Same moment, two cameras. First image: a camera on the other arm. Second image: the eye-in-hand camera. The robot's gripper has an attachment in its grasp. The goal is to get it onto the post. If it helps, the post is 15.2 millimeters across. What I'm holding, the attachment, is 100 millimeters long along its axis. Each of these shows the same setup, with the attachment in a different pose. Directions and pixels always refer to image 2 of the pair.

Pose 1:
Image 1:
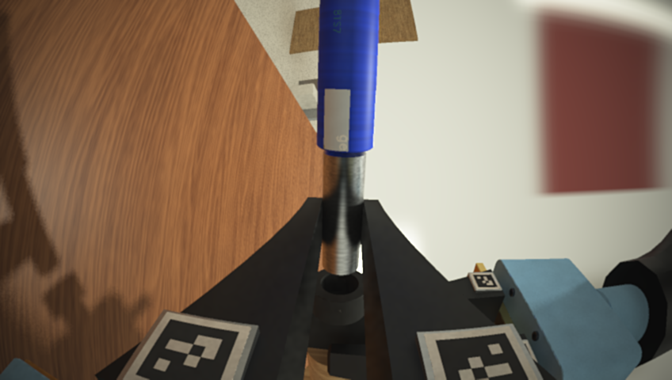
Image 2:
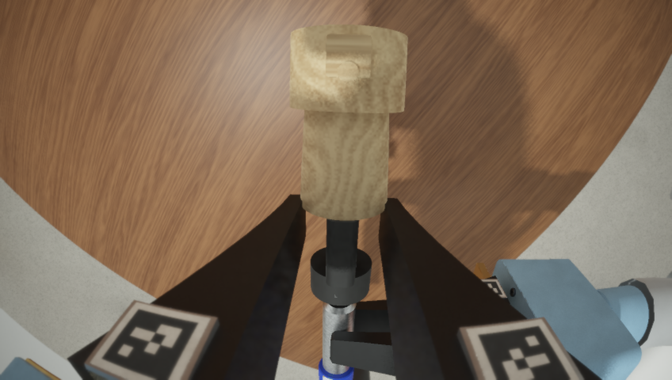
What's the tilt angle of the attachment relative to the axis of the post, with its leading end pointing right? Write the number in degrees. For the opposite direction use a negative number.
0
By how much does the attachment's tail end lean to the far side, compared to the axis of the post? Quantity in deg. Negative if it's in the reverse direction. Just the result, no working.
0
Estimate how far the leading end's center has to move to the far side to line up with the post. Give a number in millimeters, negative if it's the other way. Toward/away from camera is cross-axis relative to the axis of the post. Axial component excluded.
0.0
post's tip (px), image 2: (339, 300)
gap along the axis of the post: 7.9 mm

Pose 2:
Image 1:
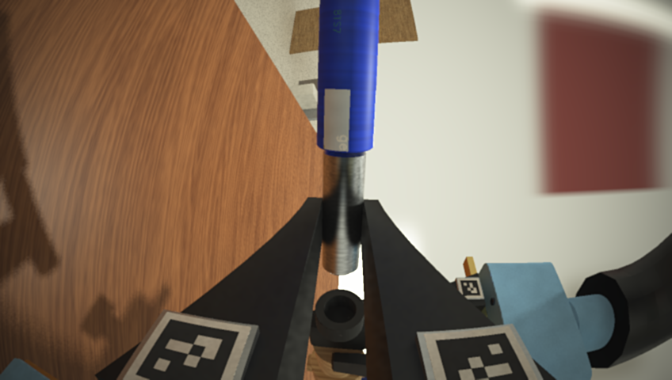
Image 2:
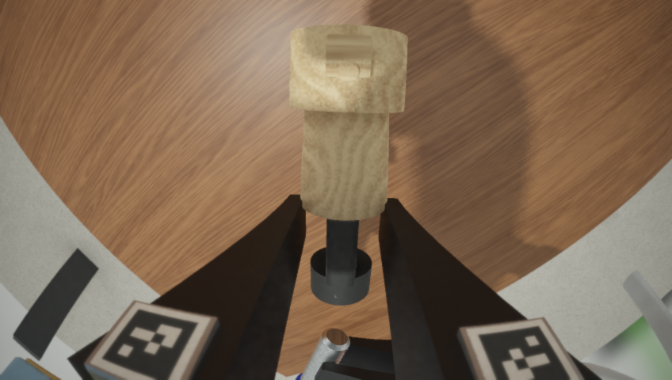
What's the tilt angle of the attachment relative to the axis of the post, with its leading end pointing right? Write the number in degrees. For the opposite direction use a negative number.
+16
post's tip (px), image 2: (337, 336)
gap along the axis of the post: 32.4 mm

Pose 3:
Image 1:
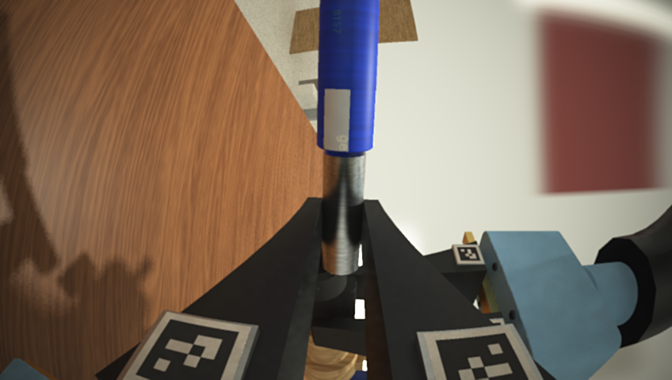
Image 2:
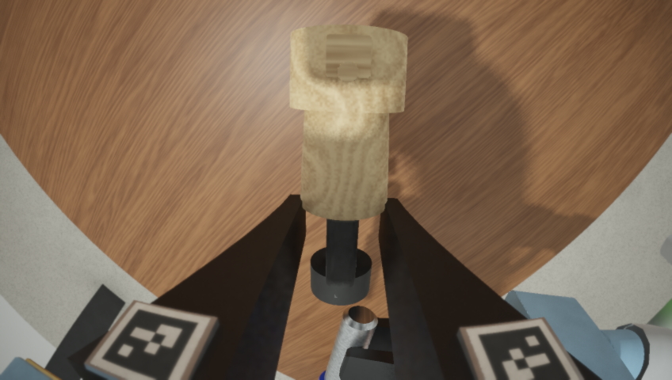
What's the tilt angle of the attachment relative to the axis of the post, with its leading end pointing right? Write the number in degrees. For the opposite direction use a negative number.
+9
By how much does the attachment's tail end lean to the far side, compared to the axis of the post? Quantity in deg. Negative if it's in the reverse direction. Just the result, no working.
-4
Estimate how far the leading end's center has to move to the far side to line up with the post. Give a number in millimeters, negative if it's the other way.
-9.1
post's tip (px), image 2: (361, 314)
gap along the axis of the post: 4.5 mm

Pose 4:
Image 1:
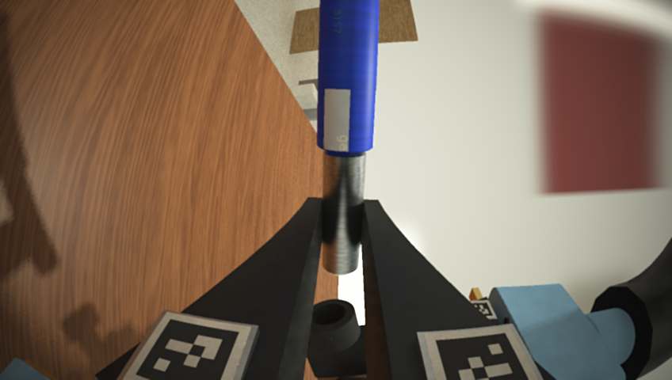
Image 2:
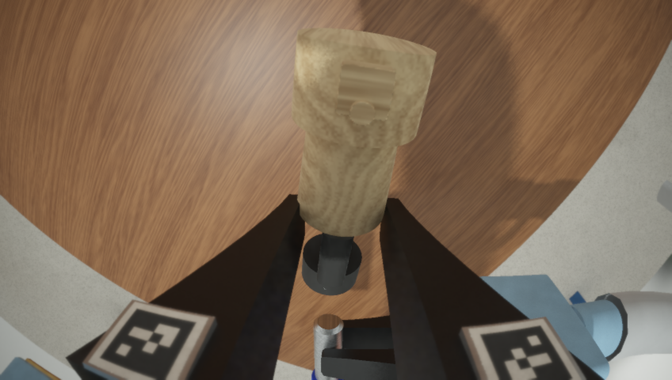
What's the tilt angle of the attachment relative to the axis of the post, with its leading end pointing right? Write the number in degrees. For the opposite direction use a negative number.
-5
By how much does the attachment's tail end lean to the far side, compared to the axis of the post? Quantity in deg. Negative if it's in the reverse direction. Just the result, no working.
-15
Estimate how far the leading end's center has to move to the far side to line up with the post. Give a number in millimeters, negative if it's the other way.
-4.6
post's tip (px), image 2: (328, 321)
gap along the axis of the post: 27.5 mm
